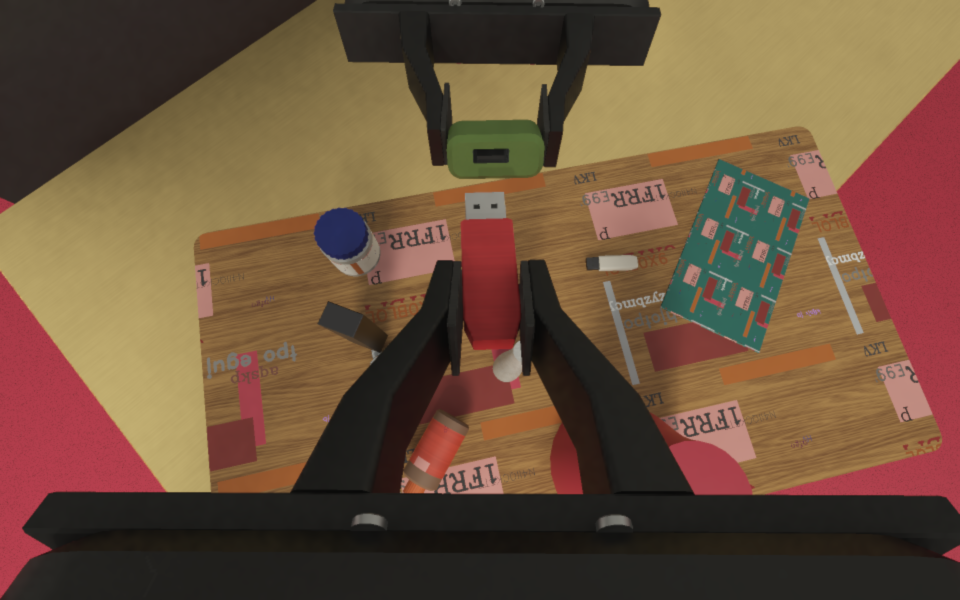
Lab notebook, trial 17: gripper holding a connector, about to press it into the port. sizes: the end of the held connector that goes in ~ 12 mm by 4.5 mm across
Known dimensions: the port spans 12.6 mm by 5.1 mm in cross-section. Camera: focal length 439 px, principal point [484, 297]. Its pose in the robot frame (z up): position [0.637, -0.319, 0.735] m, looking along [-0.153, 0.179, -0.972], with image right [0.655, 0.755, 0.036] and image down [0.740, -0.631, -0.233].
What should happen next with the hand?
Tilt the connector's tail end 21.0° toward the viewer, pivoting on its tip. Move the connector 3.1 mm to the right and 2.6 mm toward the viewer. Then guide it straight in.

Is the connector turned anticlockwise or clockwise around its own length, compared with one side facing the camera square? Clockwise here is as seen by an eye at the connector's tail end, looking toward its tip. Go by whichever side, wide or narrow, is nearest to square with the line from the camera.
clockwise

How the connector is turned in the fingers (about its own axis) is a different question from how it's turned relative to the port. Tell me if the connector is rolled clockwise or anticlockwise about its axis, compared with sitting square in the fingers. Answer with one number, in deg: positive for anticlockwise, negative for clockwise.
-1.5

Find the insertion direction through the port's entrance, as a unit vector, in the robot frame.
[-0.61, 0.53, -0.59]

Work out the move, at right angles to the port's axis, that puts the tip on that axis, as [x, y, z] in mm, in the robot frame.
[0.5, 3.2, 2.3]

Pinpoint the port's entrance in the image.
[491, 156]

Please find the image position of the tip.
[484, 196]

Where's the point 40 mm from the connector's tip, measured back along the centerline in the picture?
[491, 312]

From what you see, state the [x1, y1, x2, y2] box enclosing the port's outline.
[472, 148, 509, 163]

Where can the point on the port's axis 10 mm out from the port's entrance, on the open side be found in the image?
[492, 168]

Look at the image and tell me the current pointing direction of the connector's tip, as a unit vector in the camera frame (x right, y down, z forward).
[-0.05, -0.88, 0.48]

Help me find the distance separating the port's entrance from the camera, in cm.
16.0 cm

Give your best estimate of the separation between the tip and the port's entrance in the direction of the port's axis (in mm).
24.5 mm

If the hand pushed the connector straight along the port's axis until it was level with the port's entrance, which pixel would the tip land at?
[482, 163]

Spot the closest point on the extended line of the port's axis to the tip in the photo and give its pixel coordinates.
[493, 188]

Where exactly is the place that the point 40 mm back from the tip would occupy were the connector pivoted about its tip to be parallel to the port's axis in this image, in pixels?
[488, 275]
